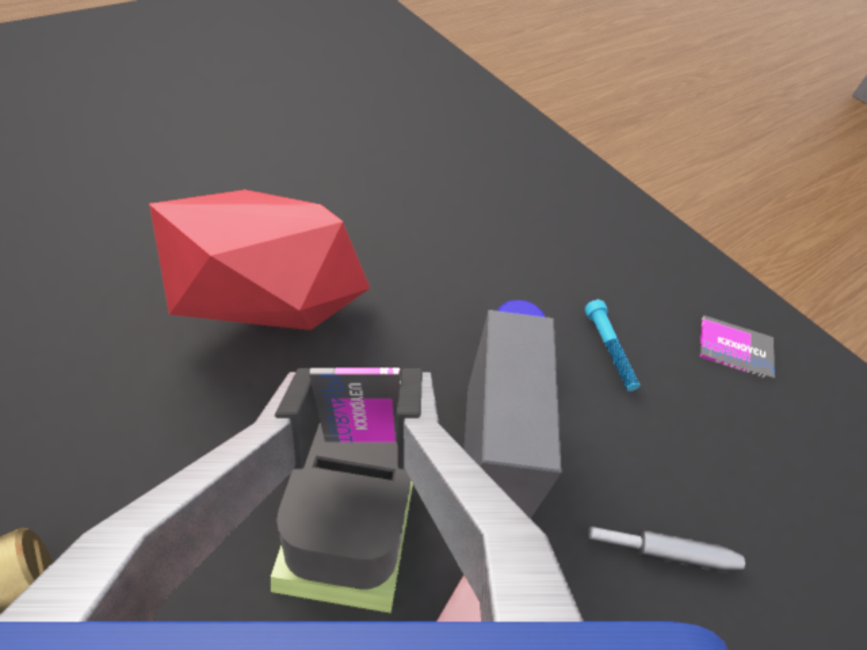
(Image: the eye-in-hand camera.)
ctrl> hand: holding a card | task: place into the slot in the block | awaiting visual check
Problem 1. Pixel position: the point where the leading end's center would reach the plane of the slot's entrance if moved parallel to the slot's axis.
[363, 463]
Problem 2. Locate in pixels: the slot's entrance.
[354, 468]
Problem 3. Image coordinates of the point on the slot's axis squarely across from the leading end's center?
[354, 445]
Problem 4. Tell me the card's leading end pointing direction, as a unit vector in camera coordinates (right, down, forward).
[0.00, 0.72, 0.70]
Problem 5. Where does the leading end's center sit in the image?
[364, 439]
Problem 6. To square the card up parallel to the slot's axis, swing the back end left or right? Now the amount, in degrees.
6° right
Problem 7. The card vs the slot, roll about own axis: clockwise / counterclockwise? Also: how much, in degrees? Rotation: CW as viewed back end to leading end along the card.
7° counterclockwise
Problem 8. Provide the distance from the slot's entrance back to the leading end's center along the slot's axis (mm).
13
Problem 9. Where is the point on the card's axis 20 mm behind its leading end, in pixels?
[358, 398]
